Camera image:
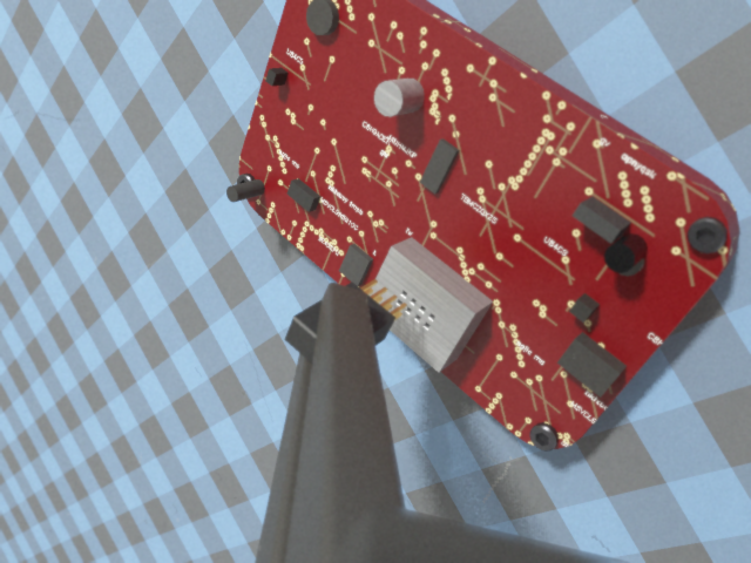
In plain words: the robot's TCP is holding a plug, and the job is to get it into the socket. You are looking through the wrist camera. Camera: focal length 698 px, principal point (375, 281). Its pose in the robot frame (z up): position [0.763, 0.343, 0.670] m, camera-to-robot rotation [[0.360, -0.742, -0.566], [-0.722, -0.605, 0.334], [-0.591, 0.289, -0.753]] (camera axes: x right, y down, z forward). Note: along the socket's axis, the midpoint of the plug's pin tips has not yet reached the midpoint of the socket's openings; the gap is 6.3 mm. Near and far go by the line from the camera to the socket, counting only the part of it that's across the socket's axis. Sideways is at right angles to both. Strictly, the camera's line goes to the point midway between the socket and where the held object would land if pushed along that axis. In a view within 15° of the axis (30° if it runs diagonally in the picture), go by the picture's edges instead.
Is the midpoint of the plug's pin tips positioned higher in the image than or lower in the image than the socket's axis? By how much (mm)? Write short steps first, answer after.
Leading end at (388, 297), socket at (415, 309)
Gap along the axis ≈ 6.3 mm
Pushed straight in, it lands at (405, 288)
Its miss has a component of 23.5 px up in the image
Scale that way ≈ 4.88 px/mm
Offset = 23.5 / 4.88 = 4.8 mm
Final answer: 4.8 mm higher
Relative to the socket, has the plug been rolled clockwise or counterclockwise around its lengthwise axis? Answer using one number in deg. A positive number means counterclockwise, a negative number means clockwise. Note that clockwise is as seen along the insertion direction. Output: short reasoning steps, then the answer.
Across its leading end, its midline runs from (372, 284) to (404, 310)
Matched to the socket, that would run from (372, 285) to (404, 310)
So it's rolled about 1° clockwise
Final answer: -1
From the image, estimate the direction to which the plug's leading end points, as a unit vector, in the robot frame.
[0.05, 0.05, -1.00]
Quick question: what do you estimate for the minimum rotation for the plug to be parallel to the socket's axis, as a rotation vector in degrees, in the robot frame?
[-3, 3, 0]
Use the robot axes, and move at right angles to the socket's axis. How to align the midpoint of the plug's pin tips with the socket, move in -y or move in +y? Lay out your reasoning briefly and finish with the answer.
Move down in the image ≈ 4.8 mm, along [-0.45, -0.89, 0.00]
Move away from the camera ≈ 0.6 mm, along [-0.89, 0.45, 0.00]
y: 4.8 × -0.89 + 0.6 × 0.45 = -4.0 mm
Final answer: -y
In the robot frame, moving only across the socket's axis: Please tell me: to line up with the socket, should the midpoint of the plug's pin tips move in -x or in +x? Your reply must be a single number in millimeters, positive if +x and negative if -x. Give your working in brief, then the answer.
Move down in the image ≈ 4.8 mm, along [-0.45, -0.89, 0.00]
Move away from the camera ≈ 0.6 mm, along [-0.89, 0.45, 0.00]
x: 4.8 × -0.45 + 0.6 × -0.89 = -2.7 mm
Final answer: -2.7
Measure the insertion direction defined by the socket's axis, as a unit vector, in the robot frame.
[0.00, 0.00, -1.00]
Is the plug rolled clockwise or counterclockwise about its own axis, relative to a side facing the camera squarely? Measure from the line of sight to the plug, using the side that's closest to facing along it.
Counterclockwise
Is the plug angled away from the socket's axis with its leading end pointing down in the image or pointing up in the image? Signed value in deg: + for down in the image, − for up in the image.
-4
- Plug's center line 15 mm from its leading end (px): (342, 327)
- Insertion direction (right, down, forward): [0.59, -0.29, 0.75]
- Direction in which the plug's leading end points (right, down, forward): [0.57, -0.35, 0.74]
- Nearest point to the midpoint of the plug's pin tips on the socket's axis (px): (398, 320)
